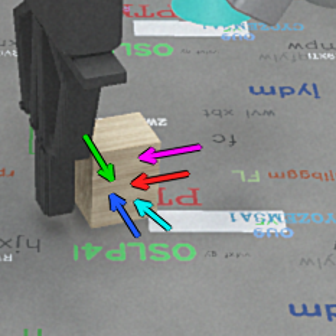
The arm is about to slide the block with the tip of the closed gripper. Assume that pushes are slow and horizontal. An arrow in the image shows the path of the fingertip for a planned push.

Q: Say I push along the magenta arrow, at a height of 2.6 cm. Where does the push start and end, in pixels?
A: From [199, 147] to [141, 157]

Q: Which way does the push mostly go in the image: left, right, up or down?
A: left

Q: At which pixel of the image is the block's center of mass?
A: [115, 170]

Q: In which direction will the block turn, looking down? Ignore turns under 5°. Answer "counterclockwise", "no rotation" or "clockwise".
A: no rotation
